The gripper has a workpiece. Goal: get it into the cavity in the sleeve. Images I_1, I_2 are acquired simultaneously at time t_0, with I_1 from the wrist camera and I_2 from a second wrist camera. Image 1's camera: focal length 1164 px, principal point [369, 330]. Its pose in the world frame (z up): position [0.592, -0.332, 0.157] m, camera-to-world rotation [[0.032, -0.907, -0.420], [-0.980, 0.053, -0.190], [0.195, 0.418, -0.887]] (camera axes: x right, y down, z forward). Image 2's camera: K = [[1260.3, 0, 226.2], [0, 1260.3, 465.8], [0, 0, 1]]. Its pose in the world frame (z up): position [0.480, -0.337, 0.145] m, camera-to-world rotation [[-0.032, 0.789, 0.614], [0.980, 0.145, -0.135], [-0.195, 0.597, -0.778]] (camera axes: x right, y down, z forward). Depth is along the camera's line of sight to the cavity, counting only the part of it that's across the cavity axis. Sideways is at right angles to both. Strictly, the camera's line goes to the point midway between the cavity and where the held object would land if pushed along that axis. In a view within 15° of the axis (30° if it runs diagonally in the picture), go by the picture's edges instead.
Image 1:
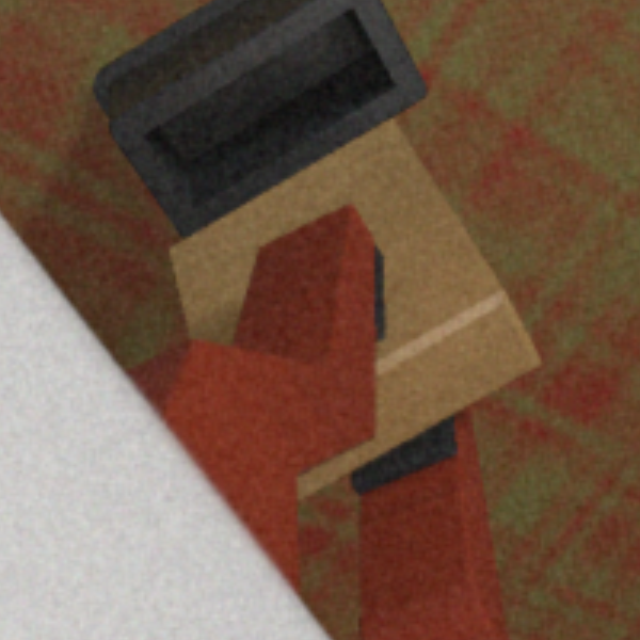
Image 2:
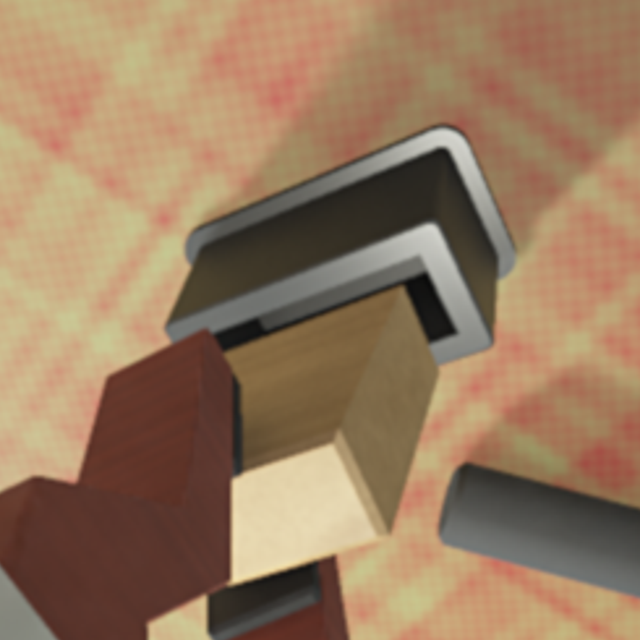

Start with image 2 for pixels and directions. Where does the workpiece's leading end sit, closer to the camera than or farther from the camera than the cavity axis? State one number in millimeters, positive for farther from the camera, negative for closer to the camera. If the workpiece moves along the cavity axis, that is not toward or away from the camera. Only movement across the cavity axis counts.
-6.4
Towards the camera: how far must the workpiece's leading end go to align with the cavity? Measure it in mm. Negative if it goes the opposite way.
-6.4
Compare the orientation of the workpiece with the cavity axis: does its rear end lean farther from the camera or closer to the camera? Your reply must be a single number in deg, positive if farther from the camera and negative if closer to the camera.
-9
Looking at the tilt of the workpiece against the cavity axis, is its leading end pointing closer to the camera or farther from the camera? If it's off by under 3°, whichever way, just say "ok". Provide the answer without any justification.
farther
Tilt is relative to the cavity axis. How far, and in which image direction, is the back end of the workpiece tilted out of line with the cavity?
6° to the left
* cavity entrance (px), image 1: [271, 110]
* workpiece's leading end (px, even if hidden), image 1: [299, 212]
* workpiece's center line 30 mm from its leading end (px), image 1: [372, 380]
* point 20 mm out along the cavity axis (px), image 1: [295, 158]
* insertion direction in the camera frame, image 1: [-0.20, -0.42, 0.89]
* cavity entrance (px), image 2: [324, 336]
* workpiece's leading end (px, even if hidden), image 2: [297, 372]
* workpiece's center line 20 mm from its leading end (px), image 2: [249, 457]
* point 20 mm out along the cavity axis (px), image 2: [297, 437]
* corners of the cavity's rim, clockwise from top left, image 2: [195, 339], [420, 253], [459, 334], [239, 410]
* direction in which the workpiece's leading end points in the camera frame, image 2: [0.26, -0.44, 0.86]
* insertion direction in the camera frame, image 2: [0.20, -0.60, 0.78]
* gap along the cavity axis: 18.0 mm
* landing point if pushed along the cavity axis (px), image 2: [321, 285]
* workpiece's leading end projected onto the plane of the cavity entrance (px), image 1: [278, 164]
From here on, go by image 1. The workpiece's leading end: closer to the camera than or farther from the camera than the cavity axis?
farther
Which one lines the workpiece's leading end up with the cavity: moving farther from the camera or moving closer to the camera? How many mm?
closer, 6.4 mm
